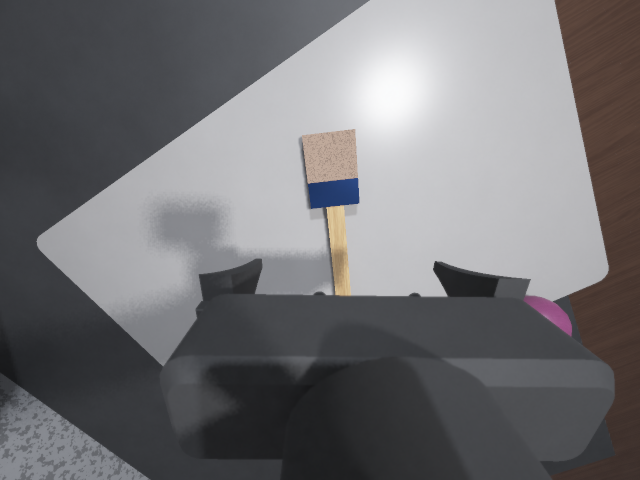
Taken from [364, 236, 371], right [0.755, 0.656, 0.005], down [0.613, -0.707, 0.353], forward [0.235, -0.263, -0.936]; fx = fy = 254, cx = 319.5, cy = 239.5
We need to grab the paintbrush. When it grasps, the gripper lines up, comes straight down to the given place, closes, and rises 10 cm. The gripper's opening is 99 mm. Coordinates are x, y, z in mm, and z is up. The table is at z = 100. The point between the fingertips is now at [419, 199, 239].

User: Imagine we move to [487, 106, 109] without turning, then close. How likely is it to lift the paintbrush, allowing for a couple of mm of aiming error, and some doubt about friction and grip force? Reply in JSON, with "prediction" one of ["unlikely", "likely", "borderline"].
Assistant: {"prediction": "borderline"}

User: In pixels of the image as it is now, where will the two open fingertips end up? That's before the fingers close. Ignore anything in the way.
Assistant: [284, 301] and [365, 302]

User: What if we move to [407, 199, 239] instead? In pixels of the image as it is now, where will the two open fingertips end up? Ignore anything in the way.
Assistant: [244, 249] and [419, 252]

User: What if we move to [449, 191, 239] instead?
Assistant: [295, 300] and [456, 302]

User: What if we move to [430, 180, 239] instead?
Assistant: [258, 293] and [422, 296]

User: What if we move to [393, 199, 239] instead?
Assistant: [223, 234] and [403, 237]
